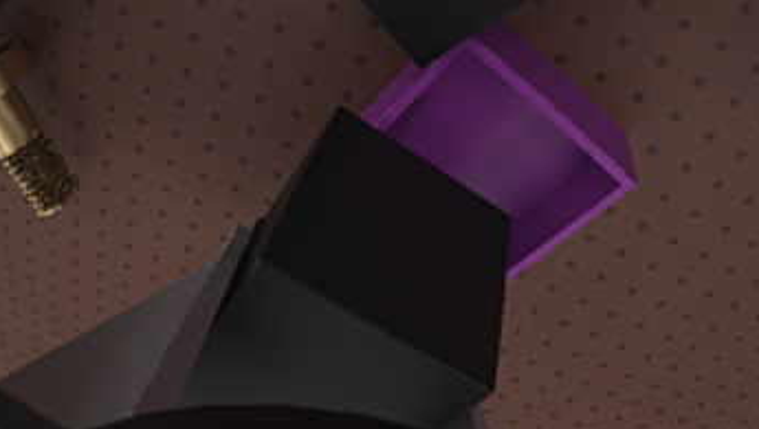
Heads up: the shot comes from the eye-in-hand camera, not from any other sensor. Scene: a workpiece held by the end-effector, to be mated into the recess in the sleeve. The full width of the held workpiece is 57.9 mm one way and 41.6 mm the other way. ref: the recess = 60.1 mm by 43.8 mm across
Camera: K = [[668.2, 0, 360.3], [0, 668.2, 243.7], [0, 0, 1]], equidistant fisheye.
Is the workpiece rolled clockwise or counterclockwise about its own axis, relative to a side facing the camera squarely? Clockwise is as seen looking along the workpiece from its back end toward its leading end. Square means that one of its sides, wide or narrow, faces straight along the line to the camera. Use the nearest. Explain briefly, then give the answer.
Across its leading end, its midline runs from (276, 197) to (432, 292)
Square to the camera, that would run from (269, 215) to (443, 277)
So it's rolled about 16° clockwise
Answer: Clockwise

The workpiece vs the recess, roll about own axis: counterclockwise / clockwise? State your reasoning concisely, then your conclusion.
Across its leading end, its midline runs from (276, 197) to (432, 292)
Matched to the recess, that would run from (281, 192) to (427, 296)
So it's rolled about 6° counterclockwise
Answer: Counterclockwise

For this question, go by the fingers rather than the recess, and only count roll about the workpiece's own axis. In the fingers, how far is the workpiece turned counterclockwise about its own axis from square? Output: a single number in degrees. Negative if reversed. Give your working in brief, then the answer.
Across its leading end, its midline runs from (276, 197) to (432, 292)
Square in the fingers, that would run from (276, 197) to (432, 292)
So it's rolled about 0°
Answer: 0

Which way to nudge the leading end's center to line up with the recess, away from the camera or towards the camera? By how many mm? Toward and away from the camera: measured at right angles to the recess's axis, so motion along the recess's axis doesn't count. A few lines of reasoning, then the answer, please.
Leading end at (356, 246), recess at (451, 204)
Gap along the axis ≈ 6.5 mm
Pushed straight in, it lands at (363, 228)
Its miss has a component of 46.6 px away from the camera
Scale that way ≈ 3.49 px/mm
Offset = 46.6 / 3.49 = 13.4 mm
Answer: Towards, 13.4 mm

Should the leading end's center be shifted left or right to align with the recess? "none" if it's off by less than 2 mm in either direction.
Right
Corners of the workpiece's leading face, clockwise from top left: (339, 103), (511, 215), (369, 352), (229, 271)
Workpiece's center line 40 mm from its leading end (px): (307, 385)
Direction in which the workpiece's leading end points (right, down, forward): [0.22, -0.63, 0.74]
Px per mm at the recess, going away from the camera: 3.7
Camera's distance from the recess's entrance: 14.6 cm
